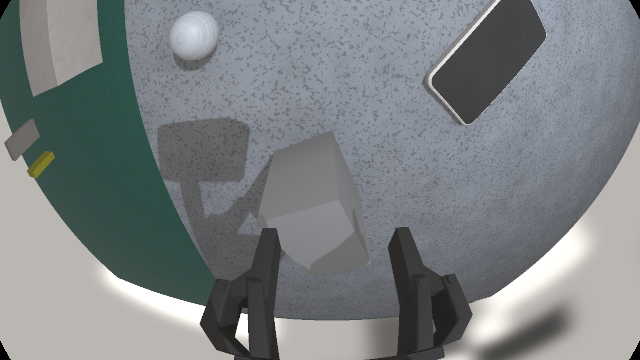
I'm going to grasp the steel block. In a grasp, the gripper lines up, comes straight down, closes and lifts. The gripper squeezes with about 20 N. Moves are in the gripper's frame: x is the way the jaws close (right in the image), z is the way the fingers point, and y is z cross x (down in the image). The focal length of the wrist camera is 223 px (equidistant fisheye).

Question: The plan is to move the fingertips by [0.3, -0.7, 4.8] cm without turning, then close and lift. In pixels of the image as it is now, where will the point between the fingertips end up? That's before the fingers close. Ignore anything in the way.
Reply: [337, 171]

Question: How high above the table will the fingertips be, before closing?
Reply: 5.5 cm

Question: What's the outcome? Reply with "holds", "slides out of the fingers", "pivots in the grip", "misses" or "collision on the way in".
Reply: slides out of the fingers

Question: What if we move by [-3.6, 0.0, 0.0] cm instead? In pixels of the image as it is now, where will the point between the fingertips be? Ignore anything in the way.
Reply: [268, 239]

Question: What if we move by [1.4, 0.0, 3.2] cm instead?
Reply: [356, 196]
